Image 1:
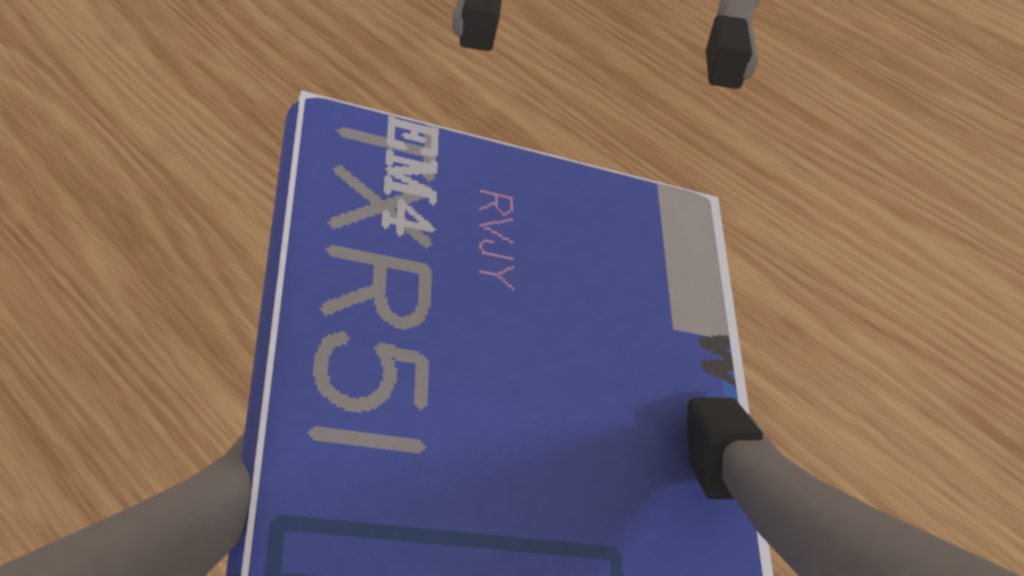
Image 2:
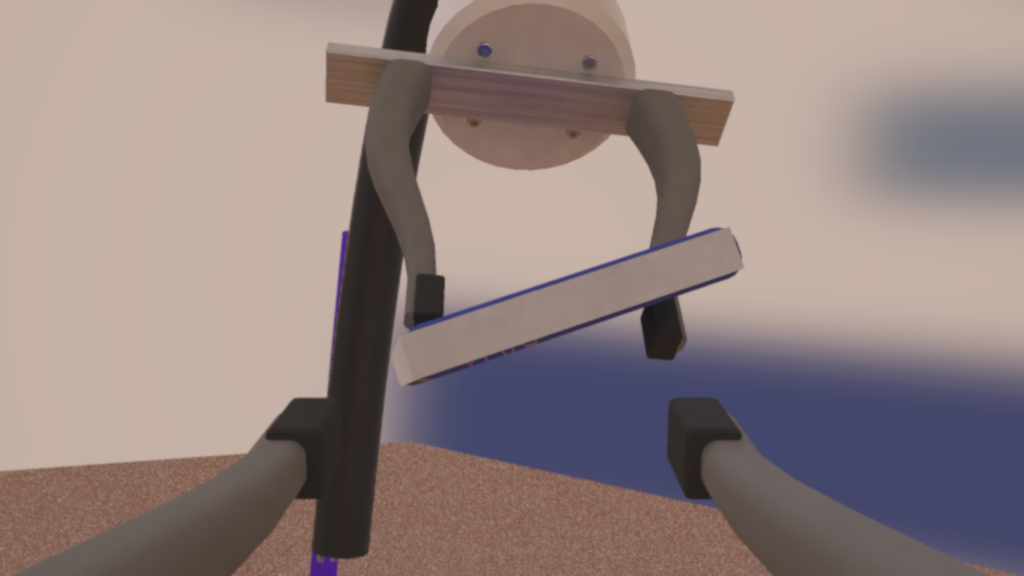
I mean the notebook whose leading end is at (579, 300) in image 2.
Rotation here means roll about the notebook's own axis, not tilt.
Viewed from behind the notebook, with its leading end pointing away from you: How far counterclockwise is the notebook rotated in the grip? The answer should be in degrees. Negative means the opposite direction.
-23
